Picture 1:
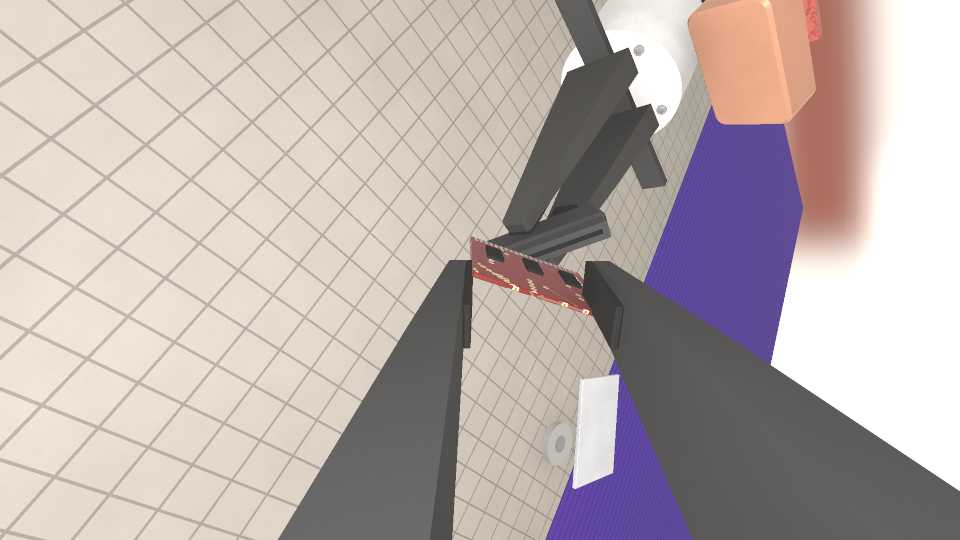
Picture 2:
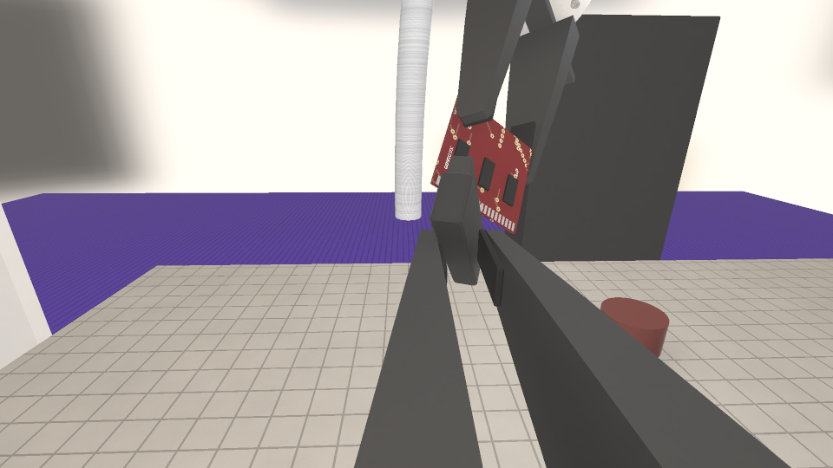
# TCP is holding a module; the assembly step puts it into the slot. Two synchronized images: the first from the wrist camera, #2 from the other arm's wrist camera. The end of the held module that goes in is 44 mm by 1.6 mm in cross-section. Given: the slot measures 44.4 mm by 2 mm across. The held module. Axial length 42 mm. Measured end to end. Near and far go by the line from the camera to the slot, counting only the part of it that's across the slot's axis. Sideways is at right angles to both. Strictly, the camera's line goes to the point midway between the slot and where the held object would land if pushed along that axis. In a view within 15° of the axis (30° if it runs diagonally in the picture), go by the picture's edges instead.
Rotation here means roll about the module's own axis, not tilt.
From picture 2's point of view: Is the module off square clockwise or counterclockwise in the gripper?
counterclockwise
